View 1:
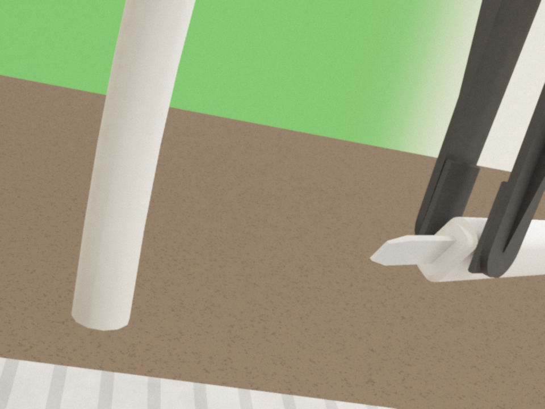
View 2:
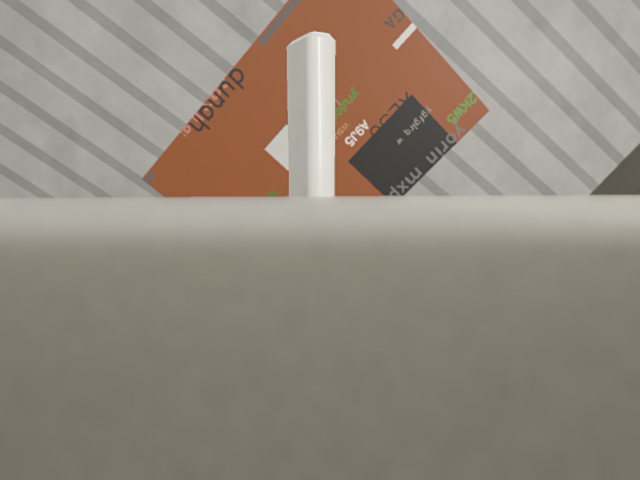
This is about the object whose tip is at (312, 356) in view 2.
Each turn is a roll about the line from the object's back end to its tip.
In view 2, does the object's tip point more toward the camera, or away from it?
Away
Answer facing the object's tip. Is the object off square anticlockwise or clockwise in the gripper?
Clockwise
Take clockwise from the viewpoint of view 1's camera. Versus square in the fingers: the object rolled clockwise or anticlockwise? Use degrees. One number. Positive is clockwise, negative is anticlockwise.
28.3
